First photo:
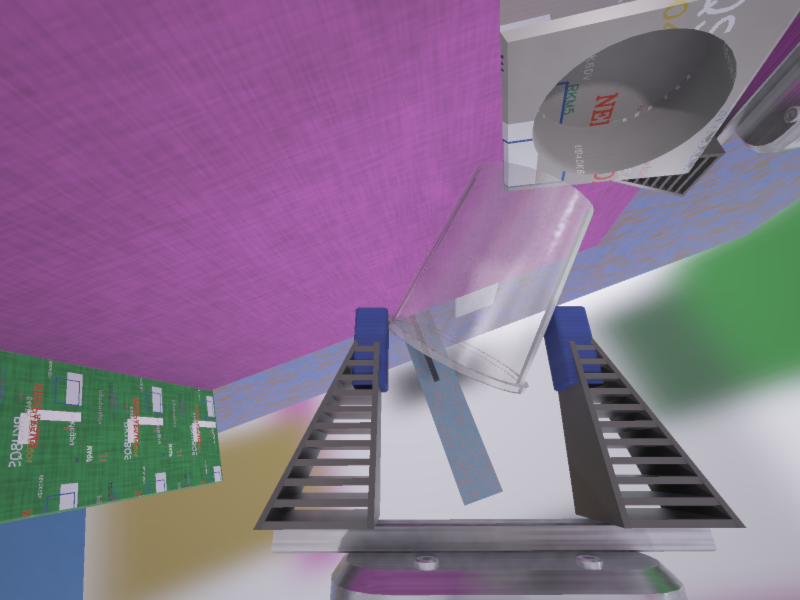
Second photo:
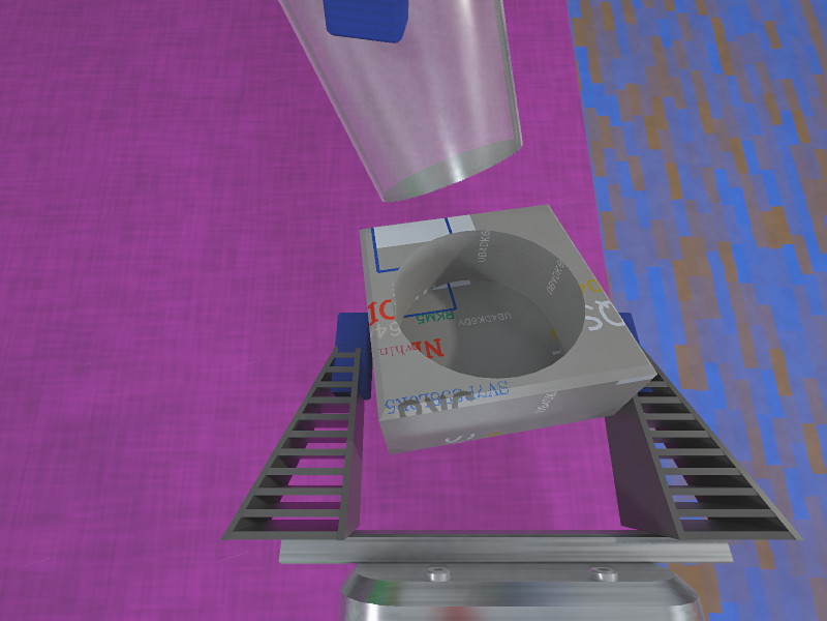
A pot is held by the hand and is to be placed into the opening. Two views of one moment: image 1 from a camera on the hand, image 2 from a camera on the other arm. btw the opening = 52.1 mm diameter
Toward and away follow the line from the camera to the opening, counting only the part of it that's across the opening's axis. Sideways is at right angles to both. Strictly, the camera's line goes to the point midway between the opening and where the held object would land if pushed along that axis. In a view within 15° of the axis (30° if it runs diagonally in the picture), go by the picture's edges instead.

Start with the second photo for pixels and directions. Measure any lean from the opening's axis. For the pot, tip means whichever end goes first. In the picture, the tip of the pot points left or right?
right
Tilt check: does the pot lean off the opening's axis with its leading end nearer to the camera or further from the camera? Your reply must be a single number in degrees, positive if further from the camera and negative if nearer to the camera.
-21
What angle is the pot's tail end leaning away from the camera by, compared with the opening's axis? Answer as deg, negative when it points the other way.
21
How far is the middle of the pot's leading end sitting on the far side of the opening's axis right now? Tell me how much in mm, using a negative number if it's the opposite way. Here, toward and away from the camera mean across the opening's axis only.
24.0
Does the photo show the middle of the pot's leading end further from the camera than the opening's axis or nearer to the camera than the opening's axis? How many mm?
further, 24.0 mm
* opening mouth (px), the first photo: (621, 117)
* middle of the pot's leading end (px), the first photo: (530, 193)
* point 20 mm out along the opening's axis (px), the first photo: (629, 170)
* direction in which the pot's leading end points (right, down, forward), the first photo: [0.42, -0.90, -0.09]
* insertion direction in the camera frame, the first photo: [0.09, -0.94, 0.33]
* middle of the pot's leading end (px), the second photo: (448, 171)
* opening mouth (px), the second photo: (485, 292)
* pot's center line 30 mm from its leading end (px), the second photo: (407, 45)
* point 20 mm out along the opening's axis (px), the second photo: (496, 236)
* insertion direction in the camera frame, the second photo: [0.04, 0.61, 0.79]
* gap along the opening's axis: 20.9 mm
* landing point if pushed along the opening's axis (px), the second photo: (445, 231)
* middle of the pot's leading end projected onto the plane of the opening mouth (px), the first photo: (528, 143)
